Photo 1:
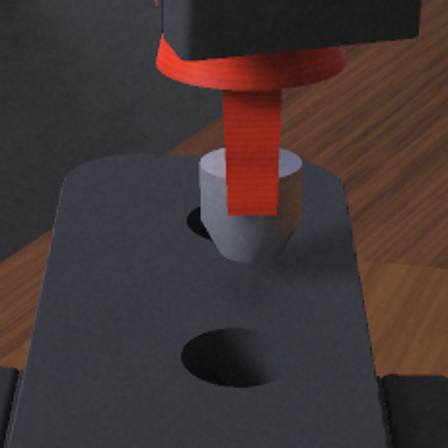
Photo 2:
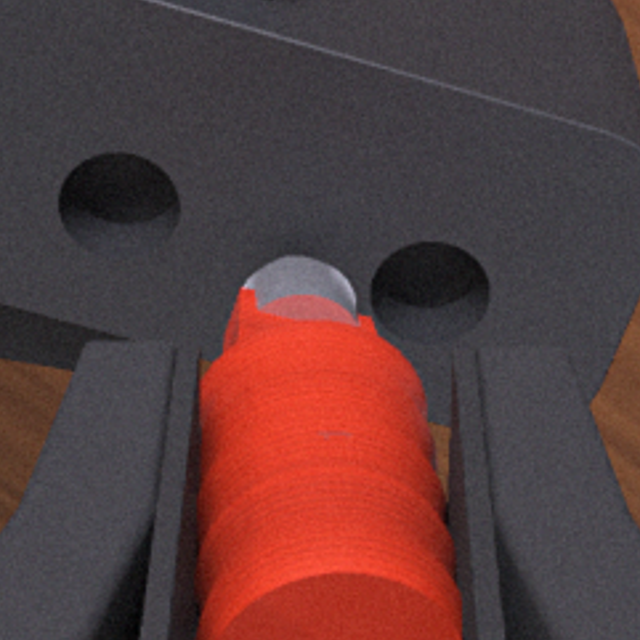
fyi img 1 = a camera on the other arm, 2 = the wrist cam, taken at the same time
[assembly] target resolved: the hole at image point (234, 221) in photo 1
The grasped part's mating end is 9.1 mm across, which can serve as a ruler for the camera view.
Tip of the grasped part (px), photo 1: (251, 250)
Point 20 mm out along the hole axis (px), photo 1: (239, 27)
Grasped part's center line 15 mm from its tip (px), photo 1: (250, 92)
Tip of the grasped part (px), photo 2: (293, 288)
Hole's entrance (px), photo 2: (430, 293)
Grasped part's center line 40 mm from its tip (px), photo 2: (333, 635)
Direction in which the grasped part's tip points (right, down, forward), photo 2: [-0.06, -0.38, 0.92]
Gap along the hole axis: 0.0024 m
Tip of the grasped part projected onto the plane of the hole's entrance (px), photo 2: (294, 271)
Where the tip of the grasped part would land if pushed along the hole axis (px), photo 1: (250, 273)

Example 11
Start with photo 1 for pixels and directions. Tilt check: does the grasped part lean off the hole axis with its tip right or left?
Right

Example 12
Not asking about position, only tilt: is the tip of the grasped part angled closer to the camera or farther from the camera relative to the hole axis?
Closer

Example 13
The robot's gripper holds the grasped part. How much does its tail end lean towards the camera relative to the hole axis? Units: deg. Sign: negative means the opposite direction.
-4

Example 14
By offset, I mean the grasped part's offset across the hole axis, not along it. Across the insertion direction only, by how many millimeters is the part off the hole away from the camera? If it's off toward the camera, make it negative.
-10.6 mm

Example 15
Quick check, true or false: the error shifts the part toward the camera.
True
